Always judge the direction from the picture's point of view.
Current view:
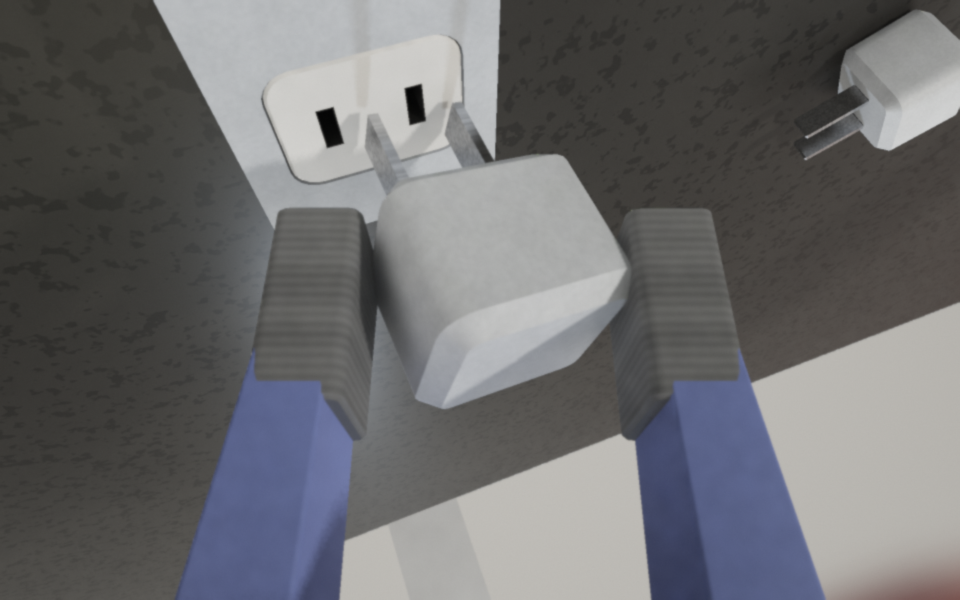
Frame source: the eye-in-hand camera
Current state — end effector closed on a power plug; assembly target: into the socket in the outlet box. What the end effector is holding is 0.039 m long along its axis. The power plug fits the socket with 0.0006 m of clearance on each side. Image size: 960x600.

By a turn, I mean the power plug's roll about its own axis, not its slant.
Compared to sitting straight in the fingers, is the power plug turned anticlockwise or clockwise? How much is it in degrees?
14 degrees clockwise
